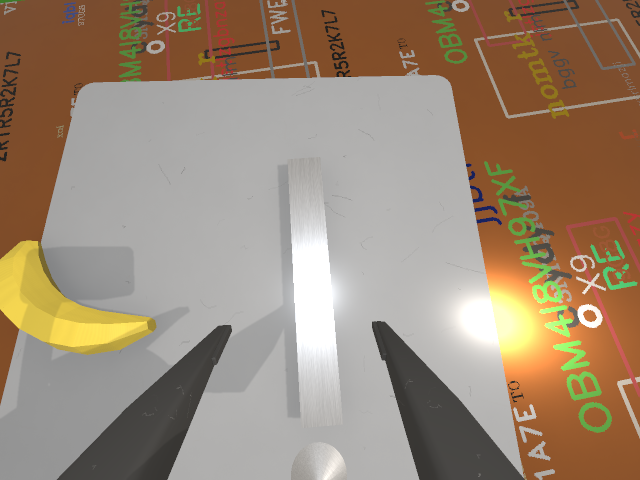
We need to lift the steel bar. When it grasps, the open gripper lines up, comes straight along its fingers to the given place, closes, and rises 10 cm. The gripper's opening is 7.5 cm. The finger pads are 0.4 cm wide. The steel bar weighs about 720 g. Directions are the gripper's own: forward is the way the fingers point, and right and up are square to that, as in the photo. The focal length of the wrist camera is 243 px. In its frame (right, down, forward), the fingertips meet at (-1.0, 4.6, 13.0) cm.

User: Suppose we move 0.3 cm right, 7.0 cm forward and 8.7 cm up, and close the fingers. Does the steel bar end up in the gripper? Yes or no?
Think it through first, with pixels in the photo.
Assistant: Open fingertips: (250, 150) and (361, 148)
Their height above the table: 6.6 cm
Way in: clear.
Between the pads: nothing. They close 8.8 cm to the side of it.
Answer: No
